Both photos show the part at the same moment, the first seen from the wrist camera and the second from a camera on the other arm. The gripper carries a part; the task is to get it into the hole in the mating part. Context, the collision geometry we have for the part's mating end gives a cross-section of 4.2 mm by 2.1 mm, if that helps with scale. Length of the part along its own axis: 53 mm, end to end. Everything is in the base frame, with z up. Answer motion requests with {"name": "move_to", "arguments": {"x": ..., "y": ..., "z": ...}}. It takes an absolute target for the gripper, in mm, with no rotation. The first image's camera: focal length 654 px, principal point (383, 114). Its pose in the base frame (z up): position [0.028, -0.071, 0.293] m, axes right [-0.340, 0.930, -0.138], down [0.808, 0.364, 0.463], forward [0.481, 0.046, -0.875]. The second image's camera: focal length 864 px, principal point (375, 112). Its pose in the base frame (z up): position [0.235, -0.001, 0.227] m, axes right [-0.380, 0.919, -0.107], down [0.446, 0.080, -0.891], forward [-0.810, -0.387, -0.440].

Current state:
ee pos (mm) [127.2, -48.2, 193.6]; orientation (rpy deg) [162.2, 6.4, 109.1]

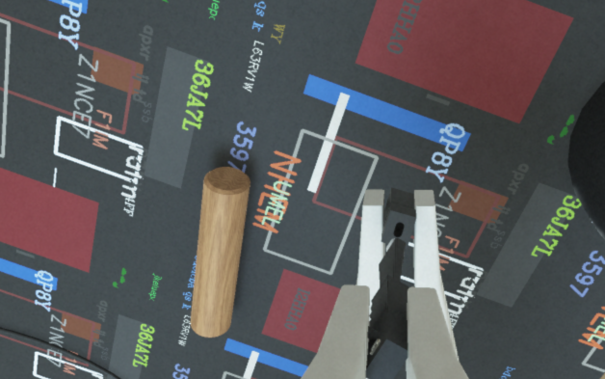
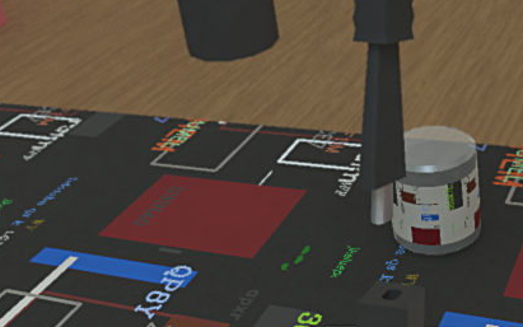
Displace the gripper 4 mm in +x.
{"name": "move_to", "arguments": {"x": 131.2, "y": -48.2, "z": 193.6}}

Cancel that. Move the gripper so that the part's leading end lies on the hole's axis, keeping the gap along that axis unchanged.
{"name": "move_to", "arguments": {"x": 126.6, "y": -46.6, "z": 193.4}}
